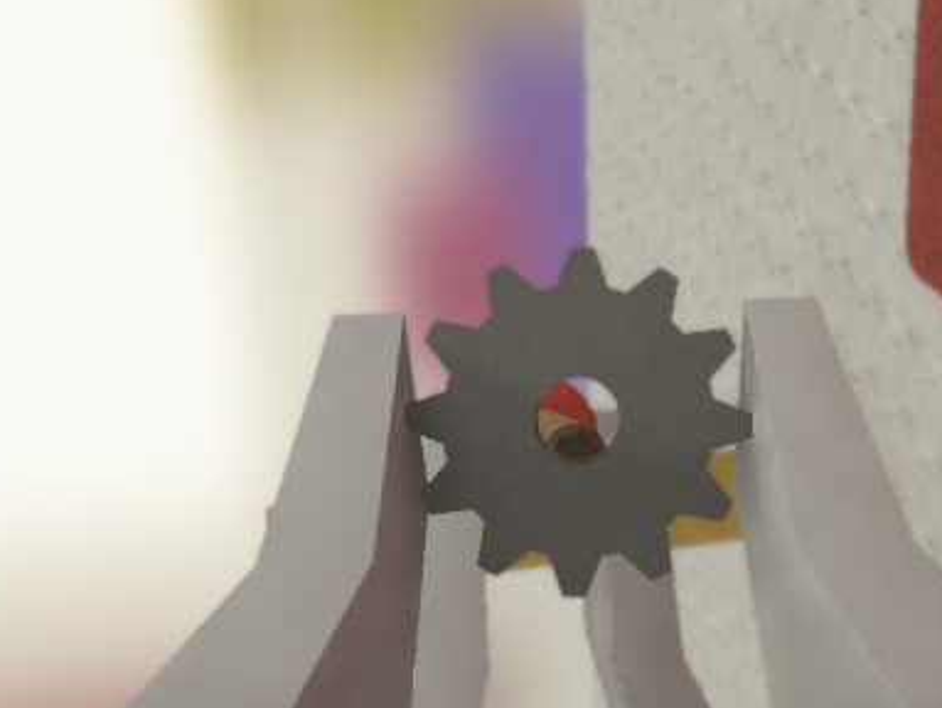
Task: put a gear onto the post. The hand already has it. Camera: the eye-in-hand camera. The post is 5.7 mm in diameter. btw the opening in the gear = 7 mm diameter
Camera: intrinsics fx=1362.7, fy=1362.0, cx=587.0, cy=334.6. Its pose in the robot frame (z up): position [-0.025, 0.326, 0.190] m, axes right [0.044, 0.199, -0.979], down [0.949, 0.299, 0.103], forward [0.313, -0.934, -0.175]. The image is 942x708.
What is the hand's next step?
Swing the gear's rear end 8° right, pivoting on its leading end. Shift the gear 3.5 mm toward the bottom of the picture. Then guide it straight on.

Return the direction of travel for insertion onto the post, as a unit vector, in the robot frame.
[0.31, -0.95, -0.02]

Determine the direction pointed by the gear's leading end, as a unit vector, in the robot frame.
[0.35, -0.92, -0.16]

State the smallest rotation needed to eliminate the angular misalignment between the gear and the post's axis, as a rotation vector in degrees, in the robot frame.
[-8, -2, -3]

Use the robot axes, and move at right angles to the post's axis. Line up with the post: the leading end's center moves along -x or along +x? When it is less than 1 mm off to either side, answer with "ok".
+x

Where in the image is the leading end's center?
(578, 418)

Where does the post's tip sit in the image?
(575, 456)

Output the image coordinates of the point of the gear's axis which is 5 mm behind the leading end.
(578, 419)

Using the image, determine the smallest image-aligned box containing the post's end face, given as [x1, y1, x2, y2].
[551, 432, 599, 481]

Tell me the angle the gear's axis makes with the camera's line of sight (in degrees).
1

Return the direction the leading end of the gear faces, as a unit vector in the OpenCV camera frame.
[-0.01, 0.04, 1.00]

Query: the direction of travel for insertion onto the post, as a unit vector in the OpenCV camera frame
[-0.15, 0.01, 0.99]

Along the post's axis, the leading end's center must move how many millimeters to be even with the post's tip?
Unclear from nearly end-on: roughly 0 to 10 mm. A side view would settle it.

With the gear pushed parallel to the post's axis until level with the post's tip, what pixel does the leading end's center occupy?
(574, 417)

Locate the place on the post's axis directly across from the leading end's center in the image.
(579, 458)

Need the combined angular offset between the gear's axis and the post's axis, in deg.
8
